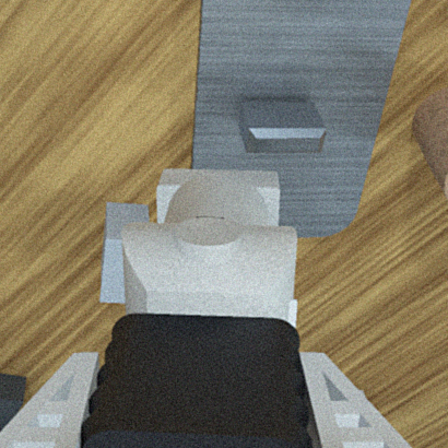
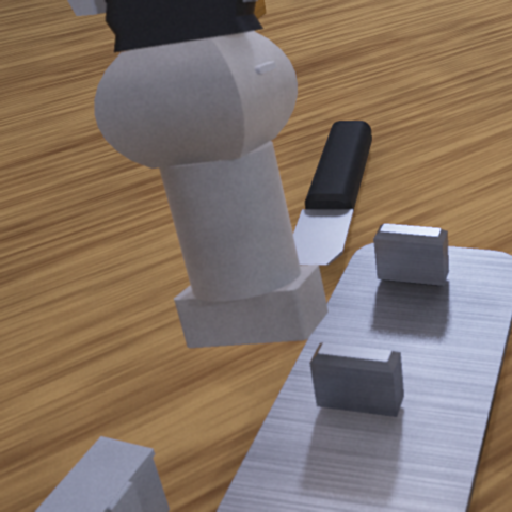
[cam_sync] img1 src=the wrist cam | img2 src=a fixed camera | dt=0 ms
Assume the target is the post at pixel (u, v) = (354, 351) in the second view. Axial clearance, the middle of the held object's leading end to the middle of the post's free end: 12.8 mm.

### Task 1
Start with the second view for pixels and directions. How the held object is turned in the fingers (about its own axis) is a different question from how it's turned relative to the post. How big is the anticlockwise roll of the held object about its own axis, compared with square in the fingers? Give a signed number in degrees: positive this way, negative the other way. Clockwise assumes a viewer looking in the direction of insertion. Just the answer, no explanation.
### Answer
0
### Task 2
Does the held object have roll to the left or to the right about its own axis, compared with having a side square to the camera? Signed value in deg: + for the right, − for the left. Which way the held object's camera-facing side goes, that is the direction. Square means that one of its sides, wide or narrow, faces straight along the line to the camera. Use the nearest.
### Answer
-27
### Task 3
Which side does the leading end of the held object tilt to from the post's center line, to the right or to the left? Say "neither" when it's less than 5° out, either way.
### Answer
neither
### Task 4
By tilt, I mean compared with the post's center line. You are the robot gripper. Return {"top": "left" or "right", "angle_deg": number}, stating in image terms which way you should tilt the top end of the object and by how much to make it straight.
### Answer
{"top": "right", "angle_deg": 3}
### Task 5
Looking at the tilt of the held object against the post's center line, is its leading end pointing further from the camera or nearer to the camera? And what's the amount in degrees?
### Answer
nearer, 17°
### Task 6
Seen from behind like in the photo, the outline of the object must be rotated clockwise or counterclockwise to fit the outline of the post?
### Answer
clockwise
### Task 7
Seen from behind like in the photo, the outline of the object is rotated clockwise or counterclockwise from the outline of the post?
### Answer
counterclockwise
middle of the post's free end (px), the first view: (287, 144)
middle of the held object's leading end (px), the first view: (219, 198)
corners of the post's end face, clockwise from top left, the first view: (256, 138), (320, 137), (317, 150), (254, 151)
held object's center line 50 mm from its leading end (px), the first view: (210, 283)
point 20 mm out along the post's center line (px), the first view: (302, 183)
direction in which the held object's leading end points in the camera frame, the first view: [0.07, -0.43, 0.90]
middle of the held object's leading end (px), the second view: (259, 329)
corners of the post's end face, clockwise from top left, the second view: (323, 342), (391, 350), (387, 361), (318, 353)
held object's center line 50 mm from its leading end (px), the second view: (212, 137)
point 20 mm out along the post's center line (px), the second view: (347, 292)
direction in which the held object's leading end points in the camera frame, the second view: [0.15, 0.94, 0.32]
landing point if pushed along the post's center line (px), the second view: (266, 367)
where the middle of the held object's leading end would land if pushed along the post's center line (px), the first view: (214, 173)
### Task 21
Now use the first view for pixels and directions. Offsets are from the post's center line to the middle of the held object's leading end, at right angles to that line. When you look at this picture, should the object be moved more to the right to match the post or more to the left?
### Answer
right
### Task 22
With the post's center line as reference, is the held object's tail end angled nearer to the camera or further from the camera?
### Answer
nearer
